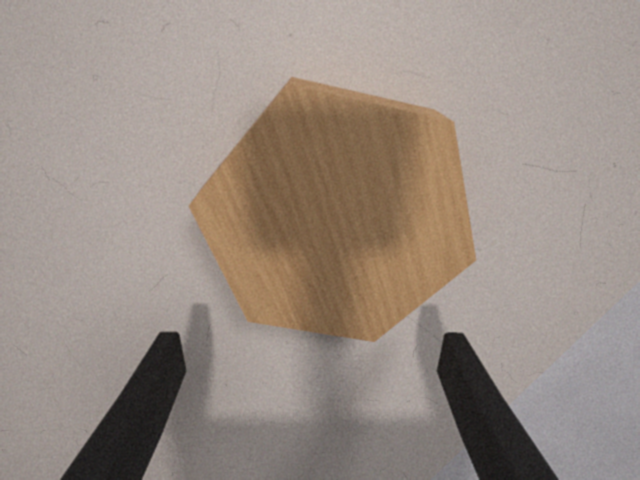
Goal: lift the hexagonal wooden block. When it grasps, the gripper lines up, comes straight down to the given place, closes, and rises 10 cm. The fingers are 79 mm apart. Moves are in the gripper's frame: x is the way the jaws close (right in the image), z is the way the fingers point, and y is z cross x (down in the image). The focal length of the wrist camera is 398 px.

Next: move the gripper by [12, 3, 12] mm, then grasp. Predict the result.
The fingers miss it, and close on air.

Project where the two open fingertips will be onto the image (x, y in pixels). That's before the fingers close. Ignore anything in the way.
[229, 333] and [462, 334]

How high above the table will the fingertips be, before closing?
22 mm
